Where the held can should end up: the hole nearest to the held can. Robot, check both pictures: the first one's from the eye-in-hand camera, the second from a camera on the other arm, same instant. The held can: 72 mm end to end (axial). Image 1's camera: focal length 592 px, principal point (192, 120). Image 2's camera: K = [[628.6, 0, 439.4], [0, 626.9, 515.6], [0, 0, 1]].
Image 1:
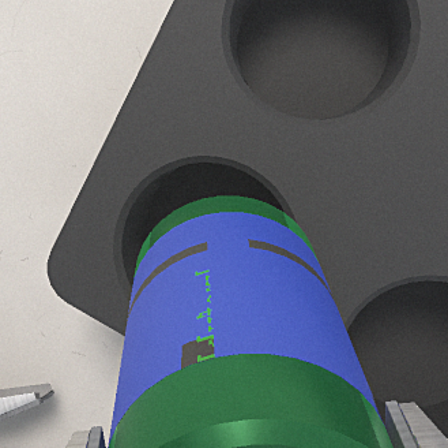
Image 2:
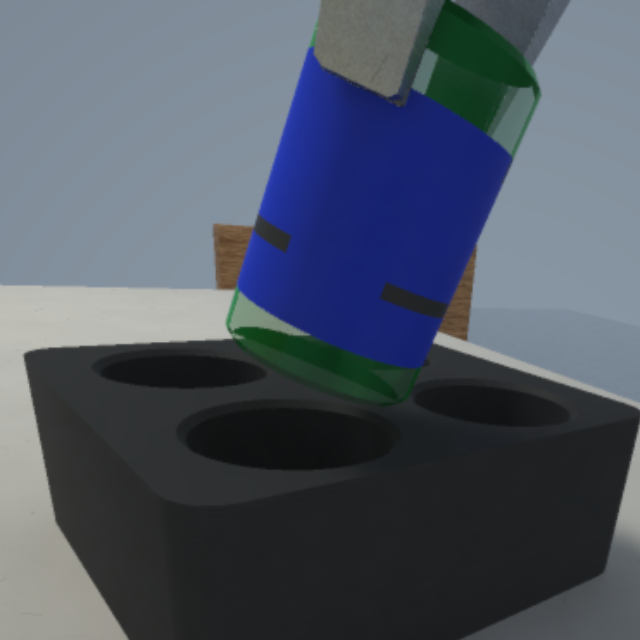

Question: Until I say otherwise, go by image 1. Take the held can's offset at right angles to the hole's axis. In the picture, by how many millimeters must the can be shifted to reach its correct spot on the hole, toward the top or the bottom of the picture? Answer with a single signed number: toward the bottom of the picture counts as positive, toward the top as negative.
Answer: -2.6 mm
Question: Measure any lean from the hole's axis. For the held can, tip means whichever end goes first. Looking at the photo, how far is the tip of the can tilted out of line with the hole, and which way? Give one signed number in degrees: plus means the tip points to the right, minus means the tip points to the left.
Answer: -8°
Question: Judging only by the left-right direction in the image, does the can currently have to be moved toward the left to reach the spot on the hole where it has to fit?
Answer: Yes
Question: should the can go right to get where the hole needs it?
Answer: no
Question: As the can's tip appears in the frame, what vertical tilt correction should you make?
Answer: Tip tilted down
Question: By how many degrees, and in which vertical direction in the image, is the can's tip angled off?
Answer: 17° up
